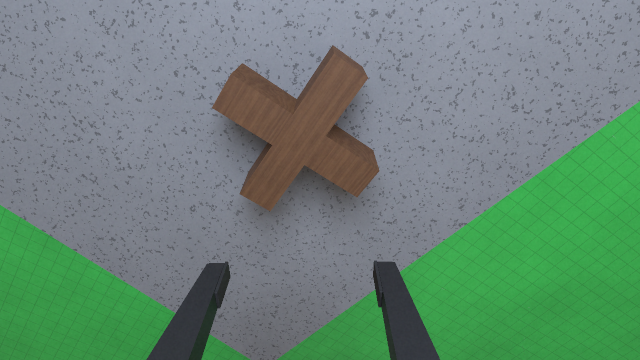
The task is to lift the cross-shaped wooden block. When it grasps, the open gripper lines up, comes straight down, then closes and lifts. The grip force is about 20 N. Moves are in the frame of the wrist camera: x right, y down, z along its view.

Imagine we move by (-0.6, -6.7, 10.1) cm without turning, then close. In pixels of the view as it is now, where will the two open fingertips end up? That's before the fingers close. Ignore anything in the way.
(257, 131) and (343, 130)

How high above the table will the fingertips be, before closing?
1.5 cm

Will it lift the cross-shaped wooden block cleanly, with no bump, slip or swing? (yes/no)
yes
